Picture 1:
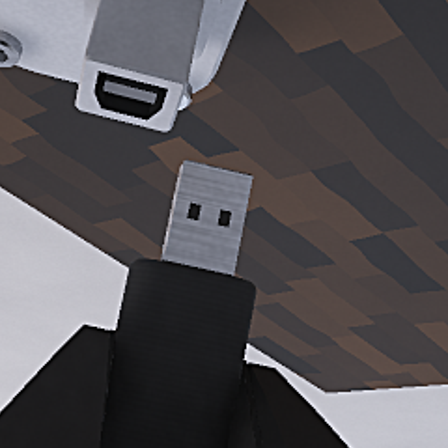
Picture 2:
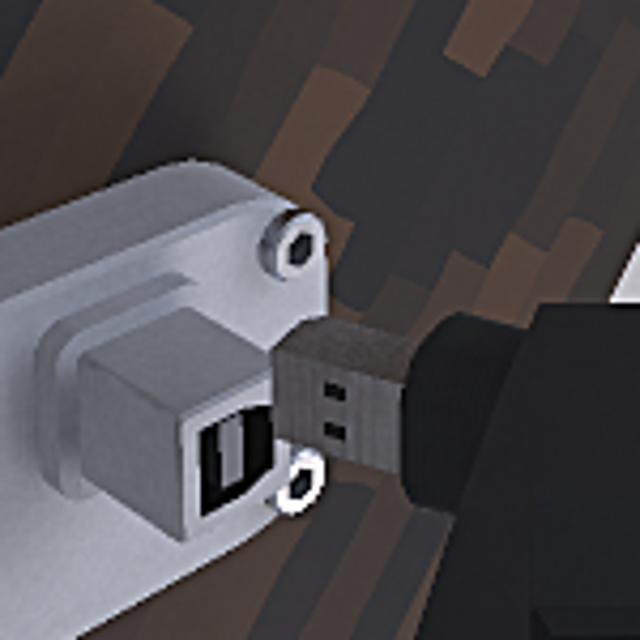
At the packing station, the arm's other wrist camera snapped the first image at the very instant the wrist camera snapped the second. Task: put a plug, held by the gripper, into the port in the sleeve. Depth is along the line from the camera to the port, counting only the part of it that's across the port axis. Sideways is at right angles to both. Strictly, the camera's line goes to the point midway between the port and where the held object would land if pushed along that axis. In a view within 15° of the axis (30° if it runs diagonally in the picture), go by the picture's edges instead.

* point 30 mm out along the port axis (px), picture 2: (504, 623)
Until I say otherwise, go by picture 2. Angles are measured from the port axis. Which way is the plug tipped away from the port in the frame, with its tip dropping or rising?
dropping
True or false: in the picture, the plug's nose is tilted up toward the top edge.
False
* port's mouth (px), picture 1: (128, 97)
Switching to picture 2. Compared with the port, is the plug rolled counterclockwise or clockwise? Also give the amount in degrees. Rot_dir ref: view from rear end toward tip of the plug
counterclockwise, 1.0°
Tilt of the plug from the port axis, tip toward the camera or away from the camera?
toward
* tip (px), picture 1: (214, 172)
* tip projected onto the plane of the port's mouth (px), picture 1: (223, 120)
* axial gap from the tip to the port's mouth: 7.5 mm
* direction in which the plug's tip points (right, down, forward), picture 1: [0.20, -0.96, 0.18]
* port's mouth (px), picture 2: (238, 454)
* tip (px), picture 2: (295, 368)
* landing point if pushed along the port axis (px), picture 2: (232, 332)
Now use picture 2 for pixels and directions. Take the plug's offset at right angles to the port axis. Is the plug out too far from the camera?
No
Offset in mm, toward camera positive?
8.8 mm
